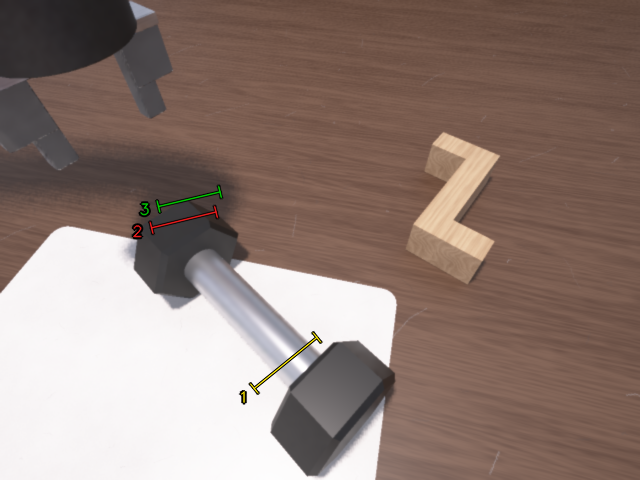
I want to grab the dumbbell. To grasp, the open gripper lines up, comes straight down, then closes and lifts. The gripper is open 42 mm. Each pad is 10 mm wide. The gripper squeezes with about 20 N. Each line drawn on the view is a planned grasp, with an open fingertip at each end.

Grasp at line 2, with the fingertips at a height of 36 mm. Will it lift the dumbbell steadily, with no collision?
No.
